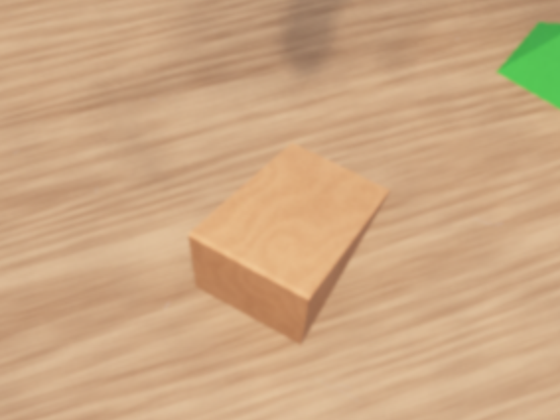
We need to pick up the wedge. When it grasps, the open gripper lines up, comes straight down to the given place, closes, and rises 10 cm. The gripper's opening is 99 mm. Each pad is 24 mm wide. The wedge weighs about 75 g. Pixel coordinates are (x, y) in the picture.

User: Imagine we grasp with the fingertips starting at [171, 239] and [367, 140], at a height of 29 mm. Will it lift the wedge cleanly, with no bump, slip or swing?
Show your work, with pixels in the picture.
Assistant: Way in: clear.
The fingers overlap it by 21 mm from their tips.
They meet a corner or a slope.
That's too steep for friction to hold.
Answer: No.
